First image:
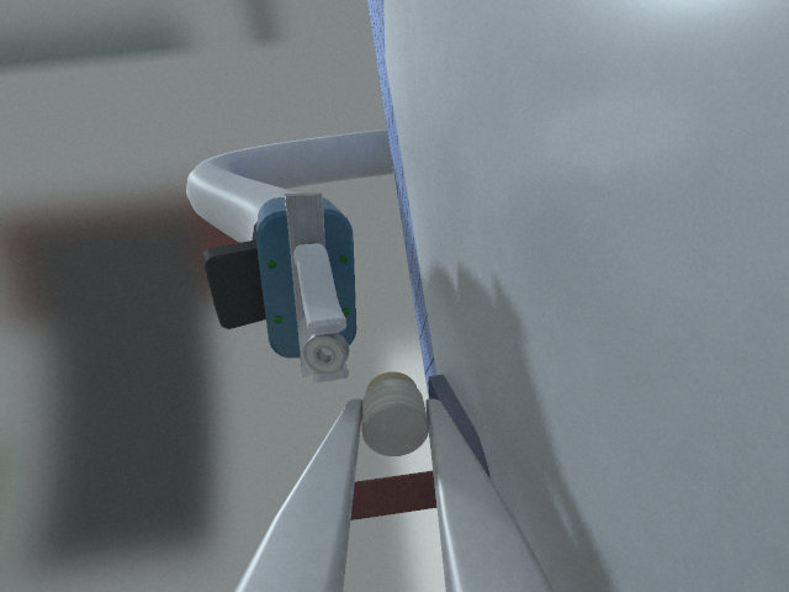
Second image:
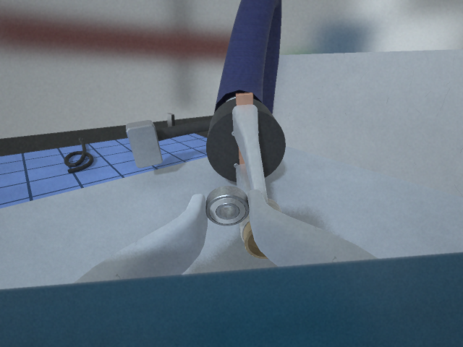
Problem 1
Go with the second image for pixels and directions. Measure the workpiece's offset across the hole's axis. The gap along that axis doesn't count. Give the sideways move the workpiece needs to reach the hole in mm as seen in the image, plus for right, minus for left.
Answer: +15.6 mm
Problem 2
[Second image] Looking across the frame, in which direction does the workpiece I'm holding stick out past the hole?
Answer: To the left.
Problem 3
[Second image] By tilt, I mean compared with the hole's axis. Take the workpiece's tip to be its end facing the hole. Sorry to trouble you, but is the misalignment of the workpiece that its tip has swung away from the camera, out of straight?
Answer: No
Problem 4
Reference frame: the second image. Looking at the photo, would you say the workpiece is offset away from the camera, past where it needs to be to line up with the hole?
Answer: No
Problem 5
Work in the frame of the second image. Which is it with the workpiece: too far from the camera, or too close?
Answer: Too close to the camera, 28.8 mm.
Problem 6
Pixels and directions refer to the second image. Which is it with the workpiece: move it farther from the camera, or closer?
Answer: Move it farther from the camera, 28.8 mm.
